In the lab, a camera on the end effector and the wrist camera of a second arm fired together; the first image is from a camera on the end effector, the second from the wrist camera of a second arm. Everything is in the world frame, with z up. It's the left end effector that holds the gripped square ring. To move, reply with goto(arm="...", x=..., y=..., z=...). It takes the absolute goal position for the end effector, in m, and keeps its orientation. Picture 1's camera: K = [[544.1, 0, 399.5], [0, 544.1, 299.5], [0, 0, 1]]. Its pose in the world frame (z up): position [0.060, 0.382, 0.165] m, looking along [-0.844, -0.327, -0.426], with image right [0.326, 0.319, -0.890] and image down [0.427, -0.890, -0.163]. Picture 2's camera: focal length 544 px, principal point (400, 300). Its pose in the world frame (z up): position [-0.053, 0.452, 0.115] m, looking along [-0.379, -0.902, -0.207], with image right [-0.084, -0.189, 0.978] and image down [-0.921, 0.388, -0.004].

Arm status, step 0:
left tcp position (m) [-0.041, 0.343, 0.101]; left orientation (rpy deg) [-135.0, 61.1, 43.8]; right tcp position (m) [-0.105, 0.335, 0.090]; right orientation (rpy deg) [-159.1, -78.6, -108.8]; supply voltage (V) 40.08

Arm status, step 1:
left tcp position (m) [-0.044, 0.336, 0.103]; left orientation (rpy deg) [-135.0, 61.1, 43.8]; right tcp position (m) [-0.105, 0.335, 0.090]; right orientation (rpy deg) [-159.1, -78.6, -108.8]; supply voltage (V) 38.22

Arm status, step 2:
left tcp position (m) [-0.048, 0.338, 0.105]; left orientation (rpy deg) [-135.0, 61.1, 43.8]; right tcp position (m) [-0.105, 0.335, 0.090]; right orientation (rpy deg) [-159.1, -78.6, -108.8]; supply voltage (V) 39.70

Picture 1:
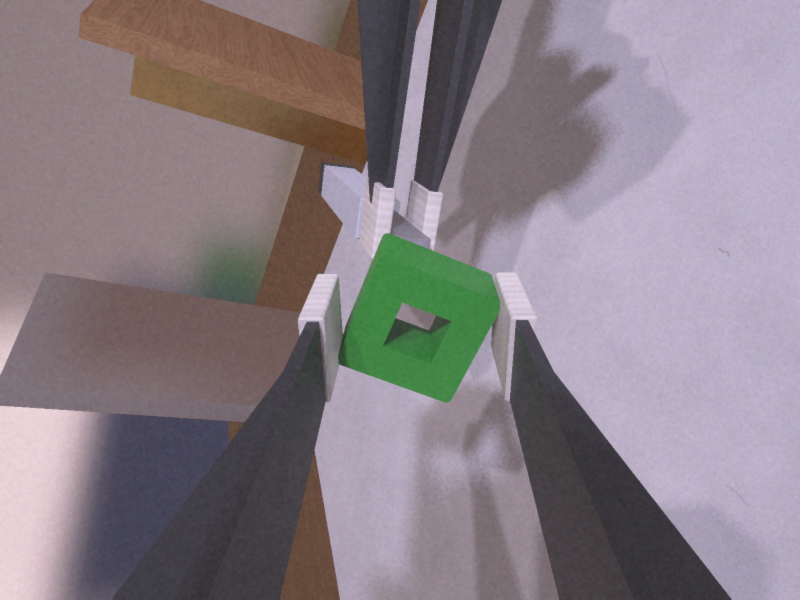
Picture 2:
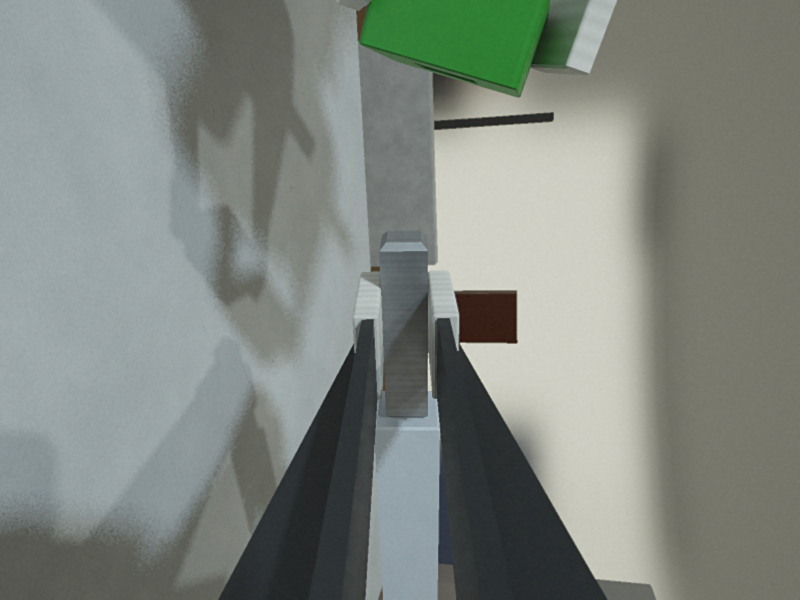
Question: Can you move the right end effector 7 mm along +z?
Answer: goto(arm="right", x=-0.105, y=0.335, z=0.097)
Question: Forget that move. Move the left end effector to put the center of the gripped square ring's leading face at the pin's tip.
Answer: goto(arm="left", x=-0.080, y=0.341, z=0.094)
